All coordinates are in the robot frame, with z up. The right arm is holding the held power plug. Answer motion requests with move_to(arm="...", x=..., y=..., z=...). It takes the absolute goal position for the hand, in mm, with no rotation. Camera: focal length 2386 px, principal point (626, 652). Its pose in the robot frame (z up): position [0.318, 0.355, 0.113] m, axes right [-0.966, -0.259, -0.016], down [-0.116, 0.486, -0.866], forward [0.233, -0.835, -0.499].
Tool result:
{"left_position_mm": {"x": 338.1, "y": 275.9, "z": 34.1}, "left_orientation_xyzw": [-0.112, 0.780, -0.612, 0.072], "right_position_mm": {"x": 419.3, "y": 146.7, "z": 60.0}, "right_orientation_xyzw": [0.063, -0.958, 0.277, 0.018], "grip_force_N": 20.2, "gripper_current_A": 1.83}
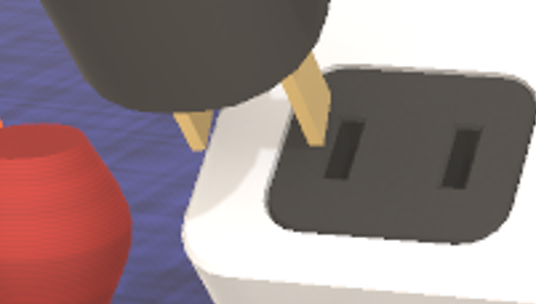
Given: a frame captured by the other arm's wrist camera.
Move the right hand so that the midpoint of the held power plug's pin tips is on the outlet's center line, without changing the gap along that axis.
move_to(arm="right", x=403.7, y=148.2, z=58.9)
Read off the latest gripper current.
1.83 A
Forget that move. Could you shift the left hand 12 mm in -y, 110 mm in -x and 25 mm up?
move_to(arm="left", x=228.1, y=263.9, z=59.1)
